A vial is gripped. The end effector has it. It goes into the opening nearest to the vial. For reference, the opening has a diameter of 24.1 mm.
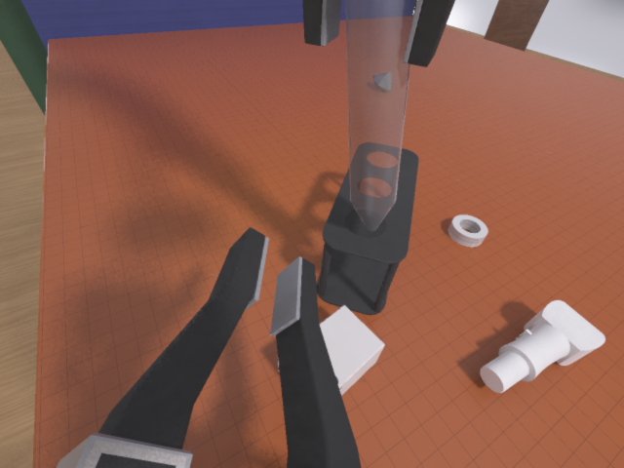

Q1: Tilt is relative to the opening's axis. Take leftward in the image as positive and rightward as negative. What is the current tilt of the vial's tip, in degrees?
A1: -9.3°
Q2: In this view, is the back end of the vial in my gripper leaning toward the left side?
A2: Yes
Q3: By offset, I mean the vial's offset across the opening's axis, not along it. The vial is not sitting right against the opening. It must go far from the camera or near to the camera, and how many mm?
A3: Far from the camera, by 9 mm.
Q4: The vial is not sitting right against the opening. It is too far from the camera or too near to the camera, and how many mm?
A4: Too near to the camera, by 9 mm.
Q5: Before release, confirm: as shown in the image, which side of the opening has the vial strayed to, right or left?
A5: Right
